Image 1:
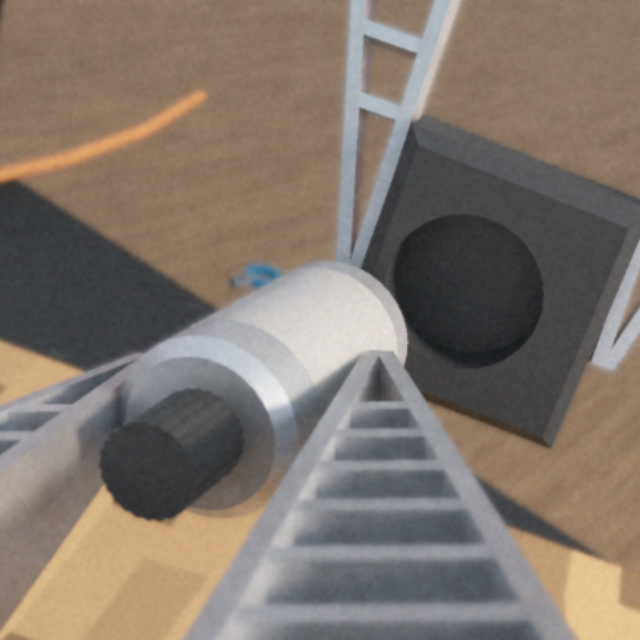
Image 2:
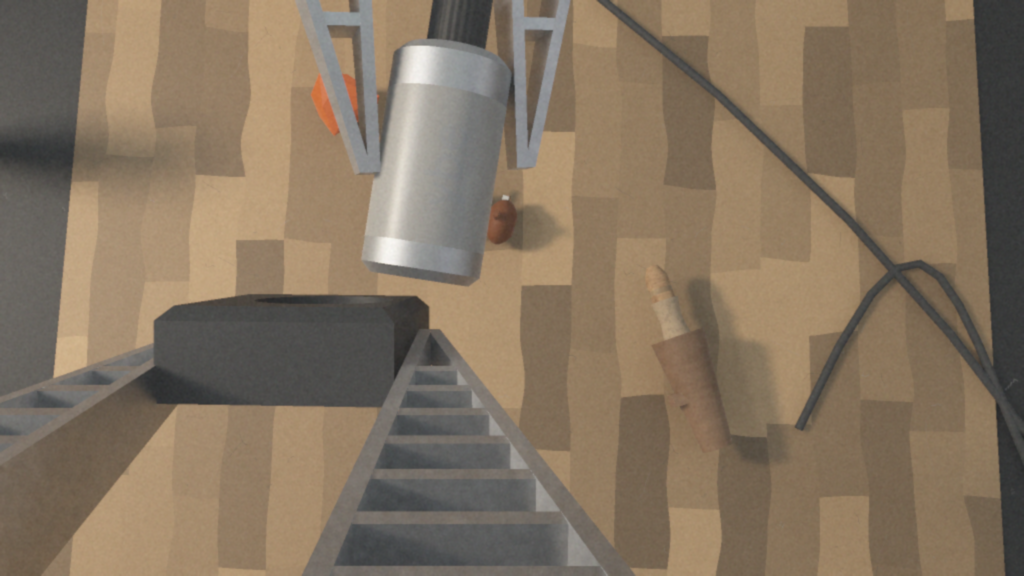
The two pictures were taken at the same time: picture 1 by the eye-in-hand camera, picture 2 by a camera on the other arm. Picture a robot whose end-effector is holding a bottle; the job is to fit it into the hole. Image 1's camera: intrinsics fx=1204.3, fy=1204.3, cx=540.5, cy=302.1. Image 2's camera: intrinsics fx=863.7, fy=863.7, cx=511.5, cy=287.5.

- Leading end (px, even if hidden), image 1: (339, 332)
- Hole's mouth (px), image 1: (463, 293)
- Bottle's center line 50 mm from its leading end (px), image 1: (179, 448)
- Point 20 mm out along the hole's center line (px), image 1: (445, 328)
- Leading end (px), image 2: (419, 279)
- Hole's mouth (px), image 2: (324, 299)
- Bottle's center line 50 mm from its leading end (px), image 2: (458, 31)
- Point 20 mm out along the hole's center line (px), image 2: (324, 192)
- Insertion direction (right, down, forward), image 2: [-0.01, 1.00, 0.05]
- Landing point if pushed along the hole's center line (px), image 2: (419, 297)
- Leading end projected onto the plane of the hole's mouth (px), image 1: (344, 326)

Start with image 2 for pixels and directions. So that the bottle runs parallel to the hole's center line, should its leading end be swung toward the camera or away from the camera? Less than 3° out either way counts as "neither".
neither

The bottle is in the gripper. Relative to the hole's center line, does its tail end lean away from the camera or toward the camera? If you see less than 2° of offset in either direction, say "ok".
ok

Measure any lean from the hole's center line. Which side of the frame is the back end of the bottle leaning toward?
Right

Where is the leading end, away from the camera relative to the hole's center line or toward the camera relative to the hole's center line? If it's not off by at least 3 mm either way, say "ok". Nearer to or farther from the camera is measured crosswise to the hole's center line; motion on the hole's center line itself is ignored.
Away

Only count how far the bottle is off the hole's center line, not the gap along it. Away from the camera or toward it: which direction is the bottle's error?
Away from the camera.

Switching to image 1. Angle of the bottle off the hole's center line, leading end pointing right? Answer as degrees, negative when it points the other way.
9

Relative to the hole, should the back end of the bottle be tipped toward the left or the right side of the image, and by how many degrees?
Toward the right side, 9 degrees
